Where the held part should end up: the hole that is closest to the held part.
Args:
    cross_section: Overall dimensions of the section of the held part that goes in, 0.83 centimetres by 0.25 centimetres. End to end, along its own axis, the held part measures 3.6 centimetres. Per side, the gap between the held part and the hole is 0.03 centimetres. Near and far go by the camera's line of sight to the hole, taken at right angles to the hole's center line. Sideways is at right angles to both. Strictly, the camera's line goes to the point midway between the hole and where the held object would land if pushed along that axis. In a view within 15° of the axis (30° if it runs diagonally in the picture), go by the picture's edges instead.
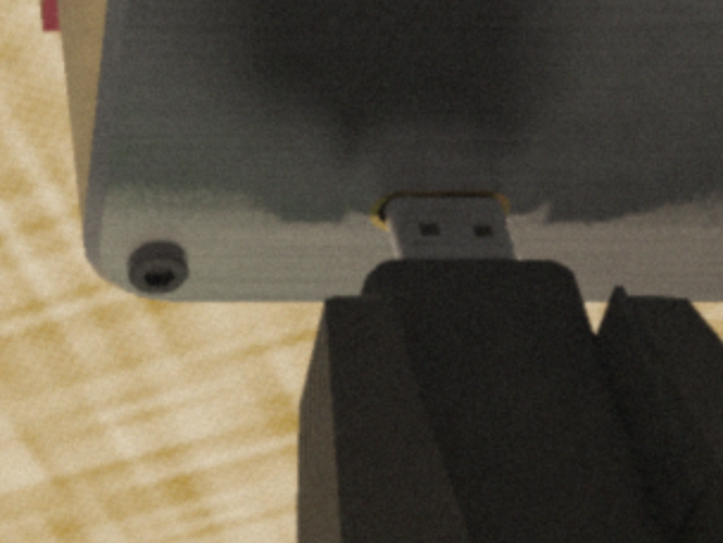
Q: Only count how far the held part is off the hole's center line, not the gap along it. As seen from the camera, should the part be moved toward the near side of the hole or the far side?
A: far
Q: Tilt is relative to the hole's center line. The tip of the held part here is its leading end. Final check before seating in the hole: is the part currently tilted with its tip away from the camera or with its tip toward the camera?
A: It is tilted with its tip 2° toward the camera.
